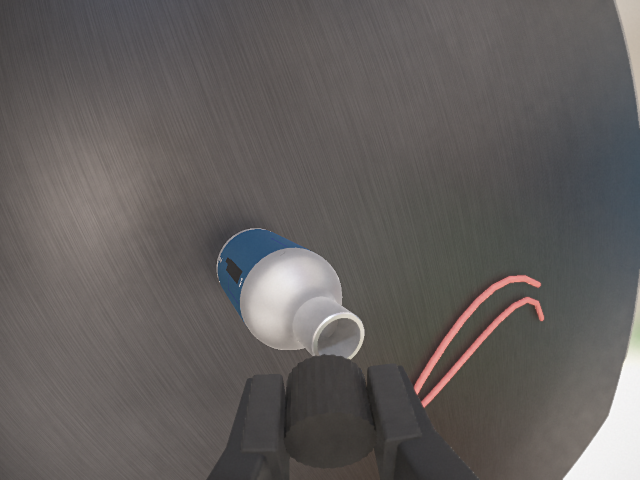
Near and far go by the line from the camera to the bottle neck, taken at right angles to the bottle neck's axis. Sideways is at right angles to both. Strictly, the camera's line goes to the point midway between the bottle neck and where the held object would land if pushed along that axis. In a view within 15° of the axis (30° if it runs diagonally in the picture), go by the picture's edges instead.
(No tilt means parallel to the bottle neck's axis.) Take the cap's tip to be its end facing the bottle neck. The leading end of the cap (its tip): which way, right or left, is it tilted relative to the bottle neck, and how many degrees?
Right, 23°
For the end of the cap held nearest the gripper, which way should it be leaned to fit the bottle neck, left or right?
right
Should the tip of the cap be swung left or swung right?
It should be swung left.
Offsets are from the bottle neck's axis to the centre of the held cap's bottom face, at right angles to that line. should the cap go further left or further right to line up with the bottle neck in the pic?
further right
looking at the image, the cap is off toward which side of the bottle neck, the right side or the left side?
the left side
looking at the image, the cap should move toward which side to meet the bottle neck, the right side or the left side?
the right side
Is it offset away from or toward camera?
Away
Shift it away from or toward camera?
Toward
